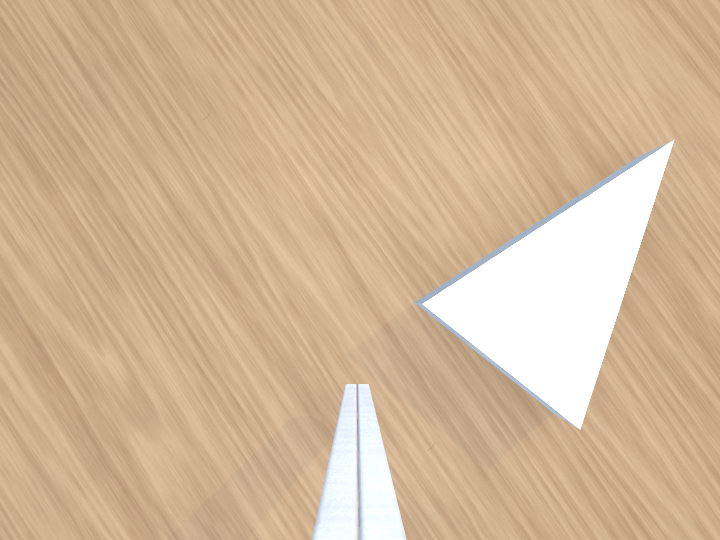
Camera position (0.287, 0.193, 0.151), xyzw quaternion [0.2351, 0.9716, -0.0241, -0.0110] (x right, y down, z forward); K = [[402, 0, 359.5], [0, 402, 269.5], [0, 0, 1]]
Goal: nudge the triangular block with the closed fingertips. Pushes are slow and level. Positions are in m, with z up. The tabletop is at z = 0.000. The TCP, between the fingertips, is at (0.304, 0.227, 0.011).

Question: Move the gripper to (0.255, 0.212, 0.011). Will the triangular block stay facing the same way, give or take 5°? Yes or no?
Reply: No
